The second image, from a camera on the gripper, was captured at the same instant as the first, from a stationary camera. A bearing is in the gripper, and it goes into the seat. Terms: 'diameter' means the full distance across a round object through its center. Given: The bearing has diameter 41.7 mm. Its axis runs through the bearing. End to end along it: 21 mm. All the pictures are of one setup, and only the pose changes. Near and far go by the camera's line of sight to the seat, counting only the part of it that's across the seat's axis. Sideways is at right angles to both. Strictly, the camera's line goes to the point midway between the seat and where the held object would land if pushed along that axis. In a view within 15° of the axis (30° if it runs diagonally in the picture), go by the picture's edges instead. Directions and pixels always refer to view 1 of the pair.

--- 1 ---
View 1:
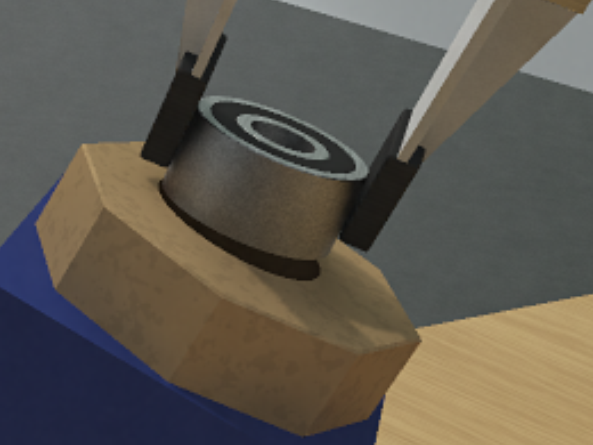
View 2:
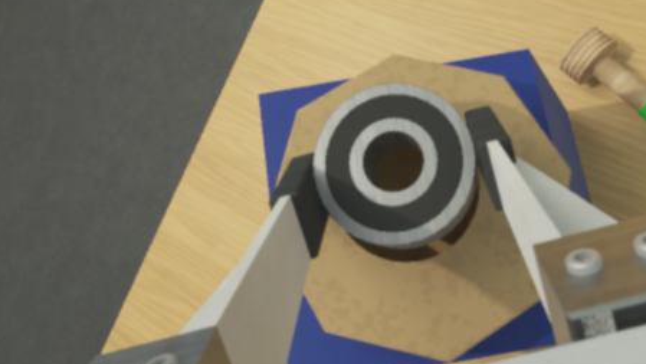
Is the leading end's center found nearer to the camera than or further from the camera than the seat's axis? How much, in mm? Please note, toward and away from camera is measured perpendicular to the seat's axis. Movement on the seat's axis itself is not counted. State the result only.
3 mm further
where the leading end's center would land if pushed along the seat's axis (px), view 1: (240, 223)
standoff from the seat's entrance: 2 mm

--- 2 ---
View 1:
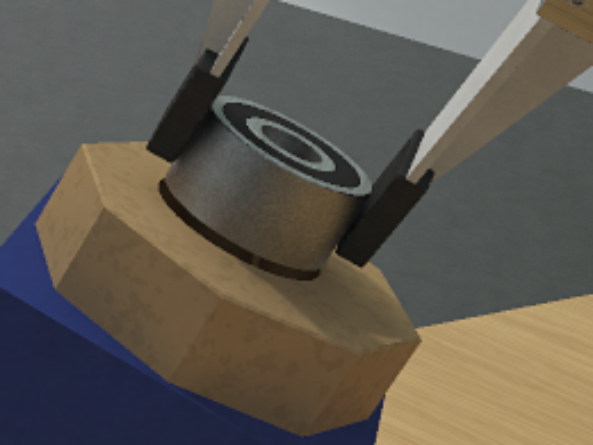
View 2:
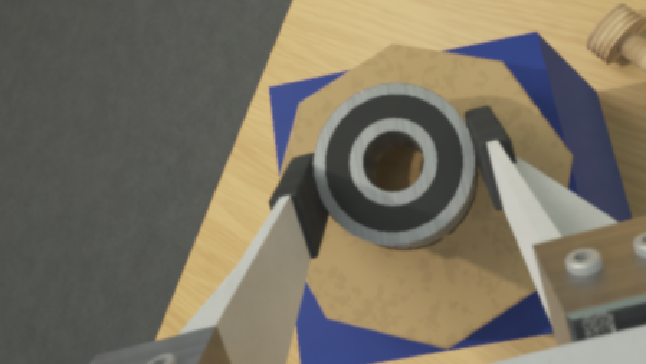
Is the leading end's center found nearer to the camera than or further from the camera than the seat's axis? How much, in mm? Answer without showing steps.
0 mm
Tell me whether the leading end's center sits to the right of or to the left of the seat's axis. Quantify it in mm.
0 mm
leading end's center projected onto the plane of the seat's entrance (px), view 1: (239, 227)
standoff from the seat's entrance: 3 mm

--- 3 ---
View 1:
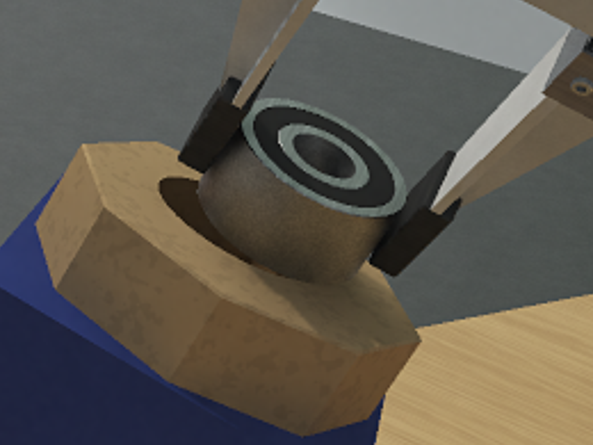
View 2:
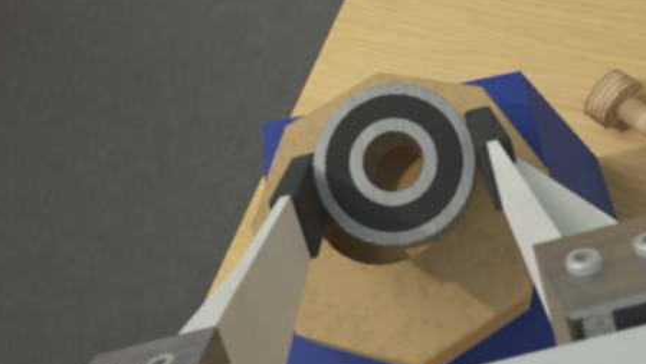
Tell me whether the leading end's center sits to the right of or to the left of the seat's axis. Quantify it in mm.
7 mm right
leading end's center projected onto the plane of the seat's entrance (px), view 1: (268, 240)
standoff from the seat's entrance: 5 mm

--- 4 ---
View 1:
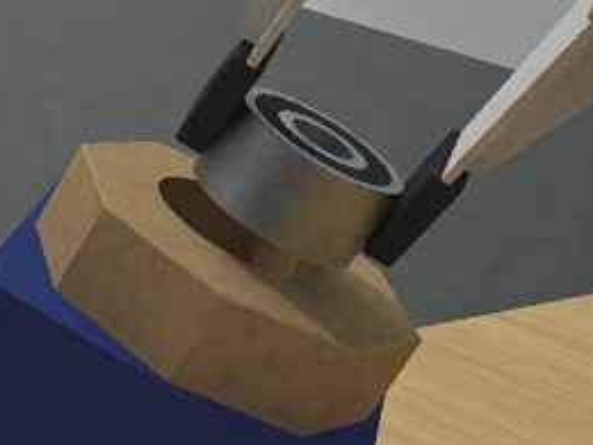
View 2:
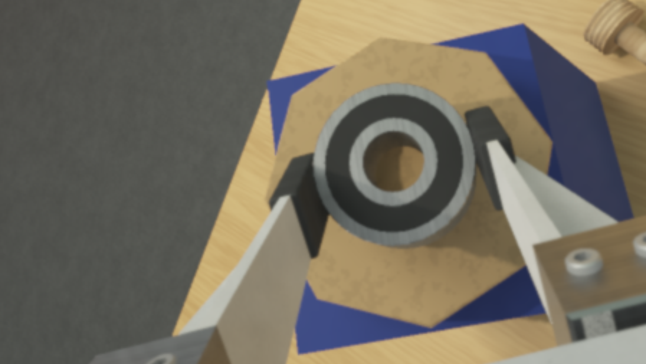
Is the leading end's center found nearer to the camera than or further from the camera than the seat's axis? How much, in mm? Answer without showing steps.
5 mm nearer
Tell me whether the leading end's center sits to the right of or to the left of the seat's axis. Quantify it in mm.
4 mm right
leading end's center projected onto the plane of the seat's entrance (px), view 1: (252, 243)
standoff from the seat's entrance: 9 mm

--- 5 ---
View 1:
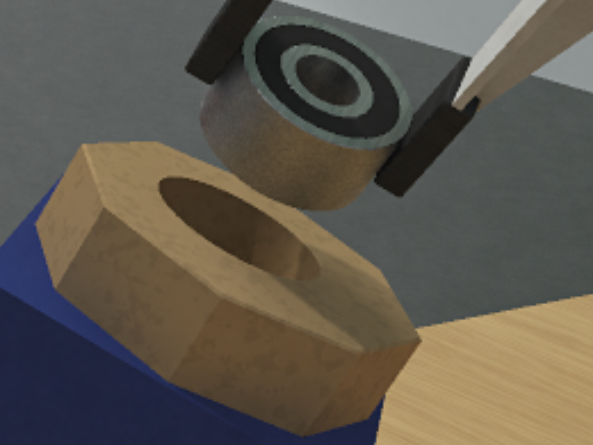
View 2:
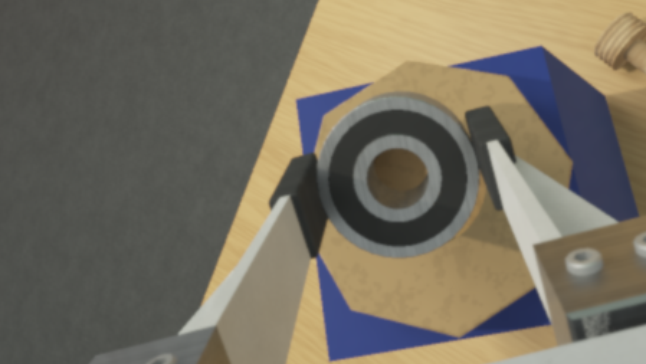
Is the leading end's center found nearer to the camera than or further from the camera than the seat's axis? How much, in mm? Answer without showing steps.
2 mm further
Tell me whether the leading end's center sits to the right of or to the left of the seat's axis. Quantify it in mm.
2 mm left
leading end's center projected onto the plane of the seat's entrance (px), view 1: (233, 220)
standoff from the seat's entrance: 22 mm

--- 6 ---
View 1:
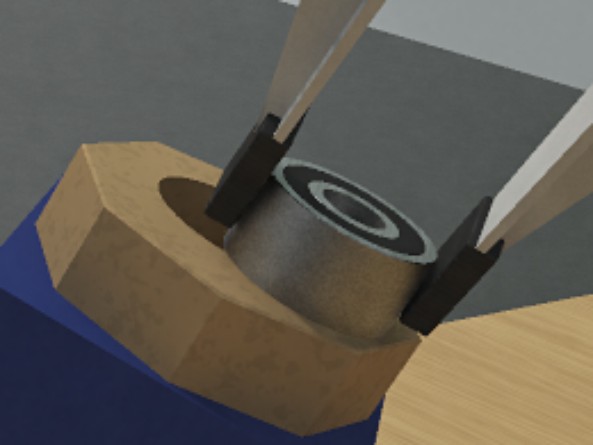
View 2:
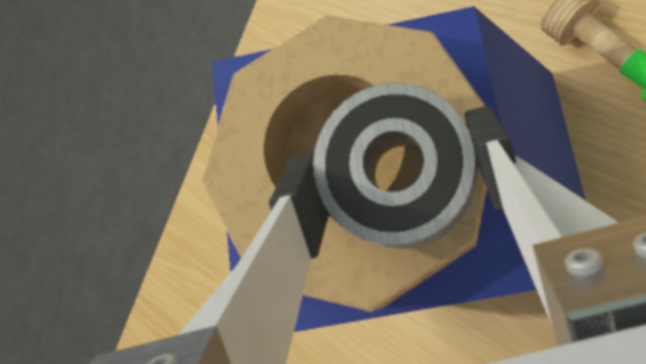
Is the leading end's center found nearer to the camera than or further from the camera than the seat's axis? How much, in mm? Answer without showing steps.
12 mm nearer
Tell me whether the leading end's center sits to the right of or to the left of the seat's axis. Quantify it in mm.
19 mm right
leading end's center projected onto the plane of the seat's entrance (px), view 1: (304, 284)
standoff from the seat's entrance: 0 mm
